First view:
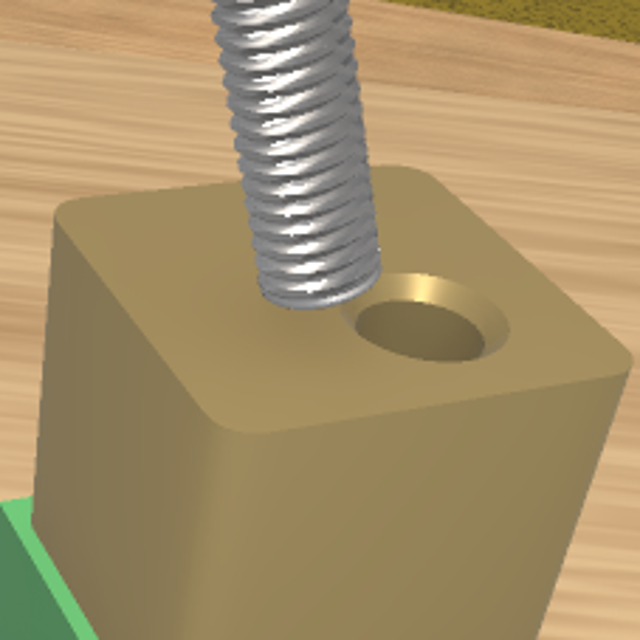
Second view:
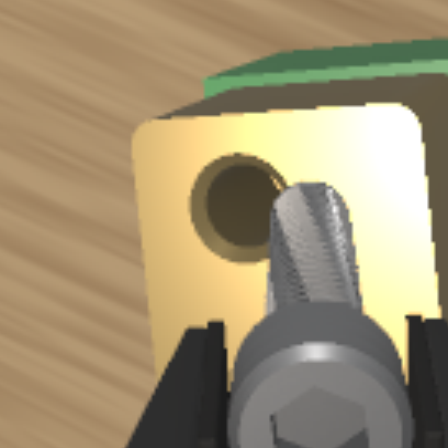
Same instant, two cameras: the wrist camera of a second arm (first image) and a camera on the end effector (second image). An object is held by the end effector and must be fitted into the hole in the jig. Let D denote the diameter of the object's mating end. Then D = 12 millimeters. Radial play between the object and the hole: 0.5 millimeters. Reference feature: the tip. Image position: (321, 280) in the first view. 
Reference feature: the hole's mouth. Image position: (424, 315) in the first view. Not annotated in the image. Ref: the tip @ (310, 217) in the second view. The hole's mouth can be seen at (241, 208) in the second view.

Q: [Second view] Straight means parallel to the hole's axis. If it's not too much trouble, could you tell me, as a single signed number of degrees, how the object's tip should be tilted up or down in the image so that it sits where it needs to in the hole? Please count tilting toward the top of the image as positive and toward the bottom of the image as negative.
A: -7°
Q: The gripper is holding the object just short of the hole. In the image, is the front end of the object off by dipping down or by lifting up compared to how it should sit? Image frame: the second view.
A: up
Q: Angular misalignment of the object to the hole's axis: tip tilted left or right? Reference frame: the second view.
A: left
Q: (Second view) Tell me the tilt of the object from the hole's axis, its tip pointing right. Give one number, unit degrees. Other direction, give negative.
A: -16
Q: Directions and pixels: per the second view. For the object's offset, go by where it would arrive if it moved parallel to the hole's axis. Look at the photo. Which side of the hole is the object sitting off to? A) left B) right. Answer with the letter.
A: B
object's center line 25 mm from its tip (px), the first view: (281, 17)
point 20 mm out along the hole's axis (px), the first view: (472, 121)
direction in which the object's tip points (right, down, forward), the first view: [0.22, 0.74, 0.63]
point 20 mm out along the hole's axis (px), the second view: (195, 239)
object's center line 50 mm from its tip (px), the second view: (317, 377)
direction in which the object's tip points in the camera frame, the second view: [0.03, -0.19, 0.98]
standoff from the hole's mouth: 5.1 mm
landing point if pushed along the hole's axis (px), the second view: (319, 210)
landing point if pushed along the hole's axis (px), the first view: (311, 327)
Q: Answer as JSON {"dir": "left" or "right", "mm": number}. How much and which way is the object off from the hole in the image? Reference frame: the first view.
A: {"dir": "left", "mm": 10.4}
